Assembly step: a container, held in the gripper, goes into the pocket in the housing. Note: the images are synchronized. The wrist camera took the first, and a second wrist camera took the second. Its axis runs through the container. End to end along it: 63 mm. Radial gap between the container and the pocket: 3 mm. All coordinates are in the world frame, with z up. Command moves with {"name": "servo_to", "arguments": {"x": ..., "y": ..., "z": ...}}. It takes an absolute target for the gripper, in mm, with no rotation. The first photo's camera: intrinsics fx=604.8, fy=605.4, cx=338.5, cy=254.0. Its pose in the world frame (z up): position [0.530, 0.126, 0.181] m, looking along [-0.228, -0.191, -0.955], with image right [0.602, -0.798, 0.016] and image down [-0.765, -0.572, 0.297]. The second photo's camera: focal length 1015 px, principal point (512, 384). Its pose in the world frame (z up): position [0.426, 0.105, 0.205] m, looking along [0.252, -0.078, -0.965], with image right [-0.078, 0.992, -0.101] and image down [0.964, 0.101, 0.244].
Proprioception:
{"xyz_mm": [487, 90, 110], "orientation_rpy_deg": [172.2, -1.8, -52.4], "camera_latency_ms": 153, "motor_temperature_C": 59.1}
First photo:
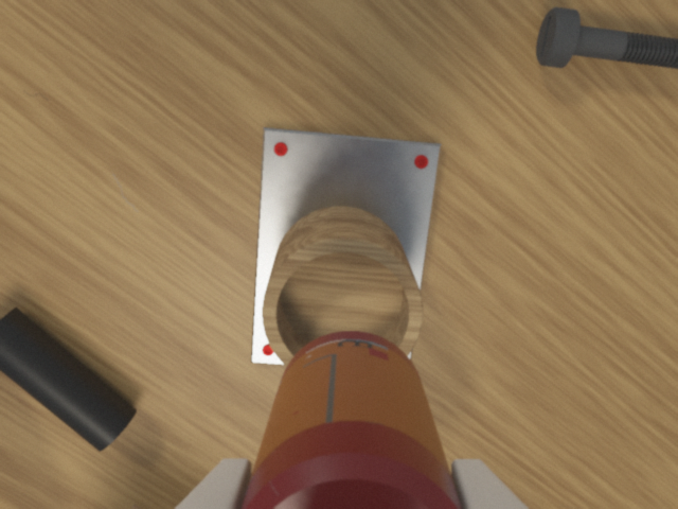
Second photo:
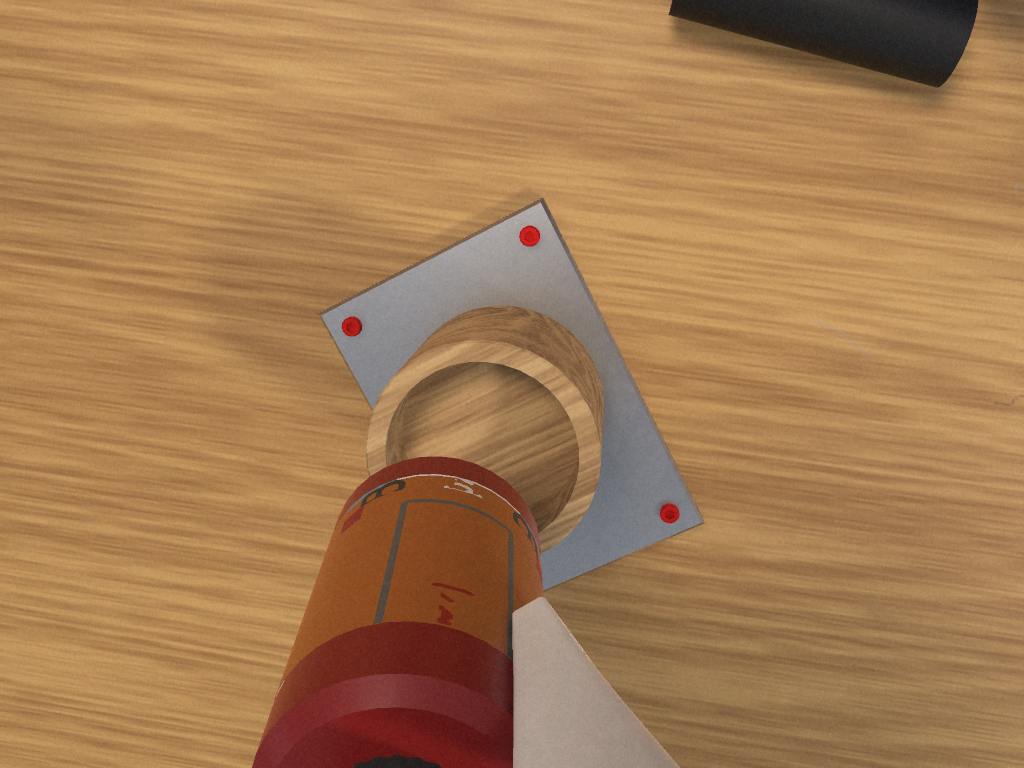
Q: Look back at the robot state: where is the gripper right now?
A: [487, 90, 110]

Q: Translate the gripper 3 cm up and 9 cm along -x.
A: {"name": "servo_to", "arguments": {"x": 397, "y": 90, "z": 140}}
